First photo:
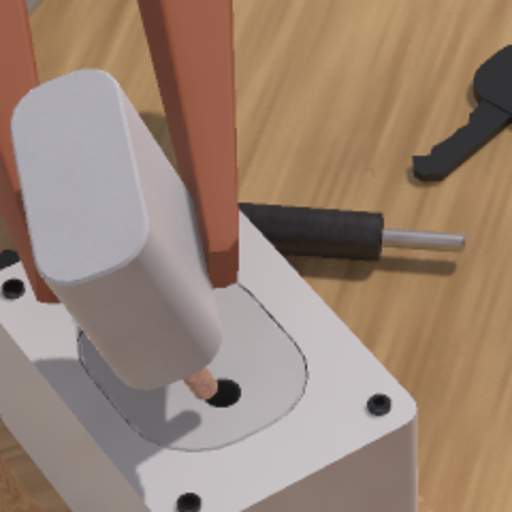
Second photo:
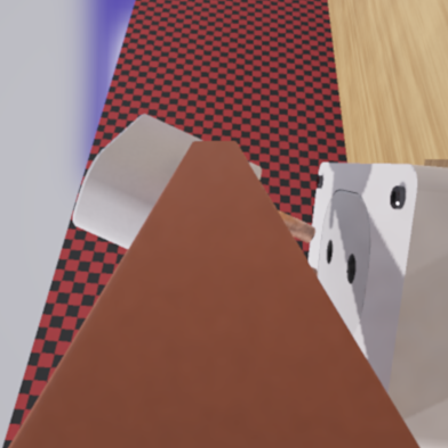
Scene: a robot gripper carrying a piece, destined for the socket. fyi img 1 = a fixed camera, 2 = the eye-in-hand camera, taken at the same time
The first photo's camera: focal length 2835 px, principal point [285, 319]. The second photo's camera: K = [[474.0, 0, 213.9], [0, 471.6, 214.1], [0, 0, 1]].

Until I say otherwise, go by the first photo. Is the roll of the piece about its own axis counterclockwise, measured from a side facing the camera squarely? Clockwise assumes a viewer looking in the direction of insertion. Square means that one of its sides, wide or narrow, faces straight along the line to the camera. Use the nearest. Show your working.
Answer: Across its tip, its midline runs from [184, 347] to [207, 338]
Square to the camera, that would run from [185, 350] to [206, 335]
So it's rolled about 18° clockwise
Final answer: no
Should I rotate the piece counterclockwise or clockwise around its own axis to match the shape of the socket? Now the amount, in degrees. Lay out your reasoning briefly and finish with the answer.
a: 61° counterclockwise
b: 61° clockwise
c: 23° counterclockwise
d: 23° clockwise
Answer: Across its tip, its midline runs from [184, 347] to [207, 338]
Matched to the socket, that would run from [185, 350] to [205, 334]
So it's rolled about 23° clockwise
Final answer: c
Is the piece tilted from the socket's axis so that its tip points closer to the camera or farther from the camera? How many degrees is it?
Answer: farther, 9°
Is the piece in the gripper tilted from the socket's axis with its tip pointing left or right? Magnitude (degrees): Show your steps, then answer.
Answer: Tip at [195, 342]
50 mm back along its center line: [81, 179]
If it were straight, that would be at [173, 120]
The difference has a component of 97.6 px left
At about 6.63 px/mm, that's 97.6 / 6.63 = 14.7 mm
Its back end leans asin(14.7 / 50) = 17° that way, so its tip points right
Final answer: right, 17°
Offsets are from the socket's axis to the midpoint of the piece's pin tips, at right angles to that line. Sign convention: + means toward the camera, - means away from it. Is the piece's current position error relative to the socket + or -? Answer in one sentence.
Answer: The error is +.
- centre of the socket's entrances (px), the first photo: [191, 358]
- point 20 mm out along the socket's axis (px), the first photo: [183, 275]
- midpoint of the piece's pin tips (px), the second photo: [313, 255]
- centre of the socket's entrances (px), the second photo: [339, 259]
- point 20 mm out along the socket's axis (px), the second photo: [253, 251]
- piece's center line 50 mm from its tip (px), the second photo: [119, 167]
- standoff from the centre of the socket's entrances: 5.6 mm
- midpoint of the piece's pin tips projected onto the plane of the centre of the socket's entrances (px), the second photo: [337, 257]
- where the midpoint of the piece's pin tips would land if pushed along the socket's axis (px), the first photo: [198, 365]
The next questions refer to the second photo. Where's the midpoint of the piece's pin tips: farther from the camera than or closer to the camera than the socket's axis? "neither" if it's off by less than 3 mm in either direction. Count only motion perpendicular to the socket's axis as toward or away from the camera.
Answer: neither
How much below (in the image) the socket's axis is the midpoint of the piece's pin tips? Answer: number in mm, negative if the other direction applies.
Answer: -0.4
